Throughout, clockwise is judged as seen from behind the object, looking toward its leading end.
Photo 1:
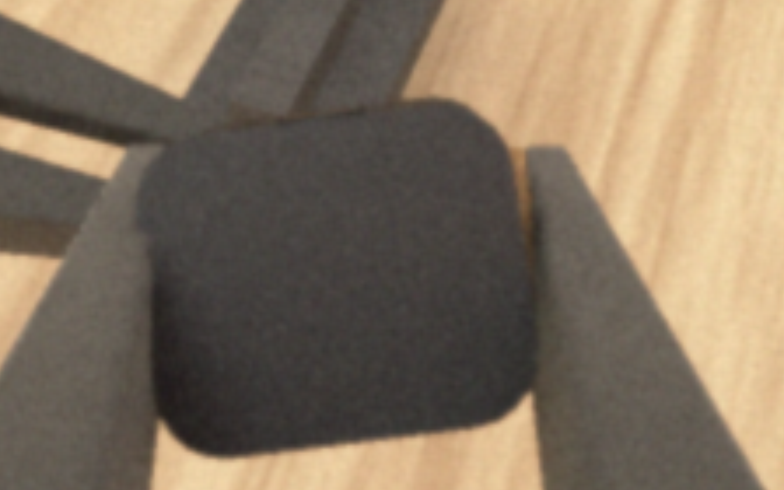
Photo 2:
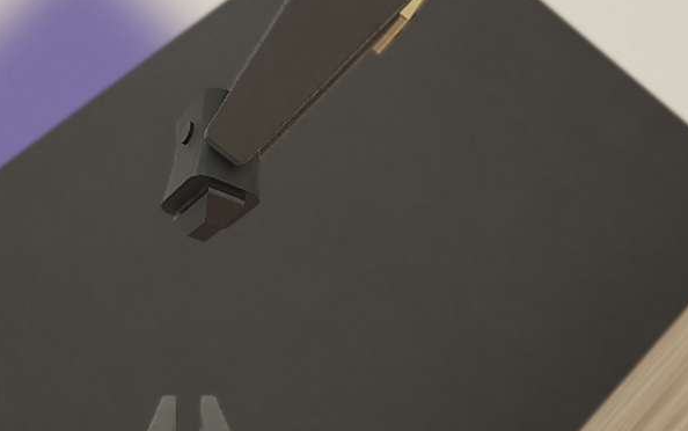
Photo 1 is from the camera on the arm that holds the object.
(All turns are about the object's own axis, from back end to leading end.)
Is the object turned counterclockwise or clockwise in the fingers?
Counterclockwise
